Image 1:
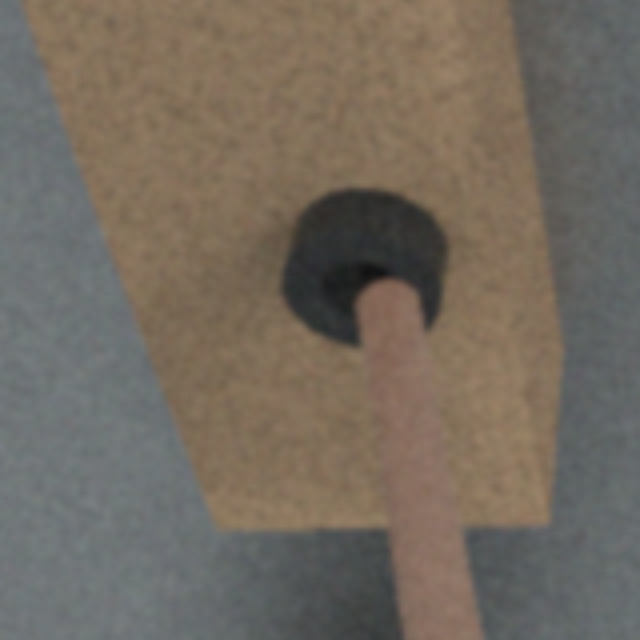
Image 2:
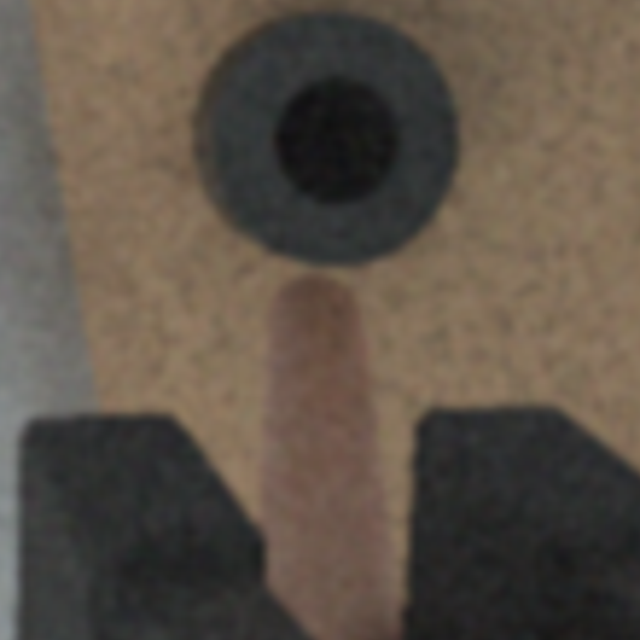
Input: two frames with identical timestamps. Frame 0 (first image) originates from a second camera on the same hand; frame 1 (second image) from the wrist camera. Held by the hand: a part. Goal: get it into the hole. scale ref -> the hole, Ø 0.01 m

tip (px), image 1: (387, 305)
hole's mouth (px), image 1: (361, 291)
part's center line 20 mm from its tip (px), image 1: (408, 430)
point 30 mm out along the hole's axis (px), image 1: (324, 482)
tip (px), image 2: (314, 320)
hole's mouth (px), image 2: (337, 140)
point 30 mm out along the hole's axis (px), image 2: (450, 162)
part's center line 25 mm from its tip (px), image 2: (318, 402)
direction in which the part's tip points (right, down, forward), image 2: [0.13, -0.23, 0.96]
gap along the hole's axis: 14.2 mm
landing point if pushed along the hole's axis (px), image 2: (270, 299)
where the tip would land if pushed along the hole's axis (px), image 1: (403, 219)

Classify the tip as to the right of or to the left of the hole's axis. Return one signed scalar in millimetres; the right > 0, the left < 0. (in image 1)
3.3

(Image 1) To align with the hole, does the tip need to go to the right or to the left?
left

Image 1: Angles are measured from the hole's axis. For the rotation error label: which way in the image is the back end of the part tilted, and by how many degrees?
Right, 12°

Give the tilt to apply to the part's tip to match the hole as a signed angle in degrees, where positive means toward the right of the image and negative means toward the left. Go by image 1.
+12°

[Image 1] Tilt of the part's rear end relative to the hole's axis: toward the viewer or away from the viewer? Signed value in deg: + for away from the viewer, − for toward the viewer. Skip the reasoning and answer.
-7

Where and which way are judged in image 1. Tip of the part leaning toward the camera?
No

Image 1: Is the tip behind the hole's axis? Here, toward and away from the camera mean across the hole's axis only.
no

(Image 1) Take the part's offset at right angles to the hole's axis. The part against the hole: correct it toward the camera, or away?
away

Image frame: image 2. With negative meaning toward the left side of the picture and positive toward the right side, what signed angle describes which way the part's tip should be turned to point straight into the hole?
-13°

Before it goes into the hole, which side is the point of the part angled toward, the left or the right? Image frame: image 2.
It's angled toward the right.

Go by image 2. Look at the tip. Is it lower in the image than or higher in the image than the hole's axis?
lower

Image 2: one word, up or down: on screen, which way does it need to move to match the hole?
up
